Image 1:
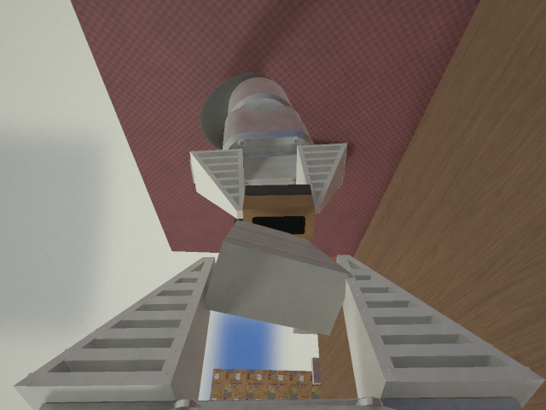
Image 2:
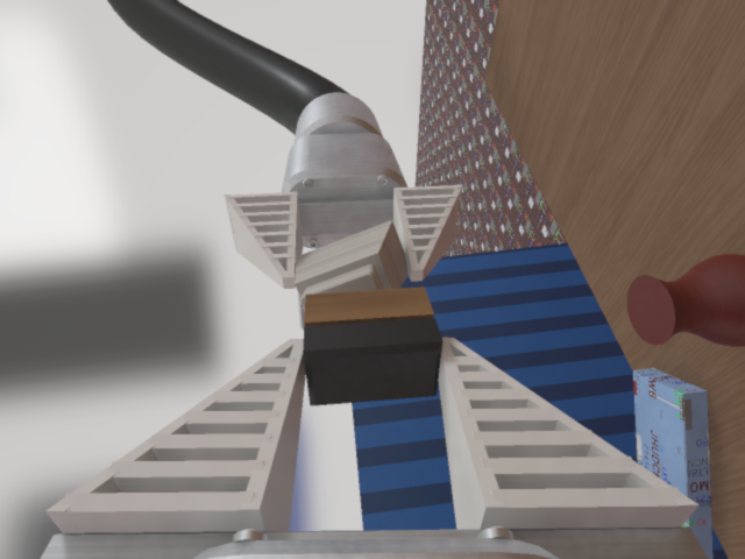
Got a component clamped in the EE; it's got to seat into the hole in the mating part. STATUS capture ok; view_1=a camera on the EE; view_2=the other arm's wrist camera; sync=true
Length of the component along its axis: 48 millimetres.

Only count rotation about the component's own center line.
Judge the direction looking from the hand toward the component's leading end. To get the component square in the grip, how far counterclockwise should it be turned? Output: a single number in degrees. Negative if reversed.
19

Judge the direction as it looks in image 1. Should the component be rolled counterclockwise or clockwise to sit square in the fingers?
Counterclockwise

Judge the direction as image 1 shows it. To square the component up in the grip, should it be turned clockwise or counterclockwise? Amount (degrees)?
19° counterclockwise

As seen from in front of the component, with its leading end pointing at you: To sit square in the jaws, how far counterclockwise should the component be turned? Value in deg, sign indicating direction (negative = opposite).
-19
